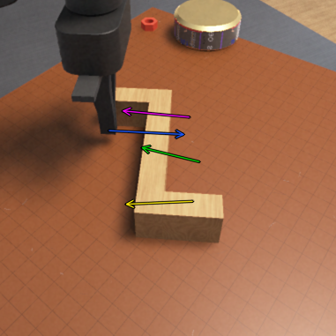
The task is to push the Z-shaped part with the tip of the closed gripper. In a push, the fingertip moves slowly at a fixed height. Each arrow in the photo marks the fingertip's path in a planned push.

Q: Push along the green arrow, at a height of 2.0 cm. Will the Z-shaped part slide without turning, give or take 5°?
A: Yes
